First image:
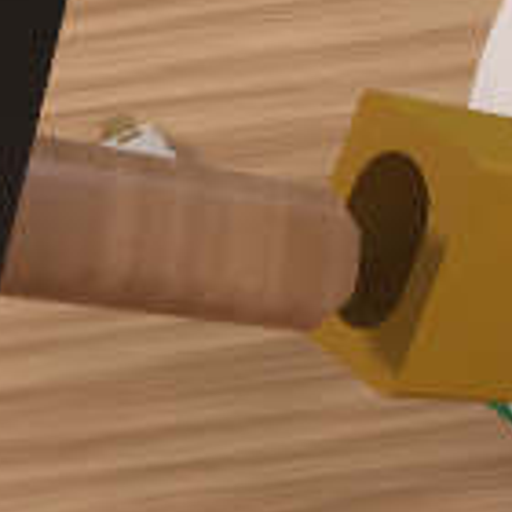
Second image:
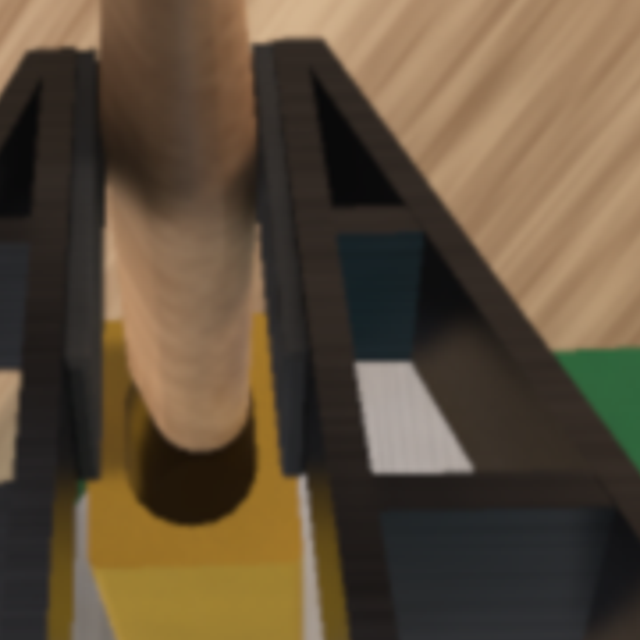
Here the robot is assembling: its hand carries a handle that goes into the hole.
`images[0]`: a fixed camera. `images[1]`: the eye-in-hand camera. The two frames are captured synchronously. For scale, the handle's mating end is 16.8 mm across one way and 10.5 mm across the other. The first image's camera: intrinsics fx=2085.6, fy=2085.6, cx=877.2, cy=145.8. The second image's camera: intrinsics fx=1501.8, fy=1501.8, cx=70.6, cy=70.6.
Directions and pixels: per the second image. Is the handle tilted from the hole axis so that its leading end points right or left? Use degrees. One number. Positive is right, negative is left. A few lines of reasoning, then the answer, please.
Leading end at (187, 394)
50 mm back along its center line: (178, 167)
If it were straight, that would be at (152, 159)
The difference has a component of 25.1 px right
At about 11.51 px/mm, that's 25.1 / 11.51 = 2.2 mm
Its back end leans asin(2.2 / 50) = 3° that way, so its leading end points left
Final answer: -3
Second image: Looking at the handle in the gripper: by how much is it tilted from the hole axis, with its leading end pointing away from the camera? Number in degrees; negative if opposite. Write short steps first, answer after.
If it were straight, the handle would be seen about 24° from end-on
It's seen about 23° from end-on
Its back end leans 24 - 23 = 1° closer to the camera, so its leading end points farther from the camera
Final answer: 1
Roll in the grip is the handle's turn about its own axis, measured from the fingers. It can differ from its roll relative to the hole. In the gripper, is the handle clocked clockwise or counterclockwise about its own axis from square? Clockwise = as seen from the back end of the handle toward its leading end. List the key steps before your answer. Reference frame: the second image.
Across its leading end, its midline runs from (162, 406) to (212, 383)
Square in the fingers, that would run from (159, 395) to (215, 393)
So it's rolled about 25° counterclockwise
Final answer: Counterclockwise
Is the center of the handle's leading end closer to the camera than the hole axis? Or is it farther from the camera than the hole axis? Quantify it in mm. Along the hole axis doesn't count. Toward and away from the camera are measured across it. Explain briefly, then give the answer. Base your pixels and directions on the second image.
The second image: leading end at (187, 394), hole at (189, 434)
The first image: leading end at (342, 263), hole at (377, 240)
Let g be the gap along the axis, d the offset away from the second image's camera, and s the offset to the right in the second image
s ≈ 0.5 mm
In the second image it looks 4.4 mm out along the axis: 0.38 g + 0.92 d = 4.4
In the first image it looks 3.5 mm out along the axis: 0.79 g + 0.13 d + 0.6 s = 3.5
Solving: g = 3.5 mm, d = 3.3 mm
Final answer: 3.3 mm farther
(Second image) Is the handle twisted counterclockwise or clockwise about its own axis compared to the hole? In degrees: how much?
25 degrees counterclockwise
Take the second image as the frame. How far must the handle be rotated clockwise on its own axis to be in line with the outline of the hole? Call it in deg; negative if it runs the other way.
25
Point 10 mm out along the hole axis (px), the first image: (305, 231)
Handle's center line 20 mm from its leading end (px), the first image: (187, 239)
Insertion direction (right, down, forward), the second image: [0.12, 0.58, 0.80]
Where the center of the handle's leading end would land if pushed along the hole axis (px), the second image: (189, 406)
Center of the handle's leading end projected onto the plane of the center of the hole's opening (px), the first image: (366, 266)
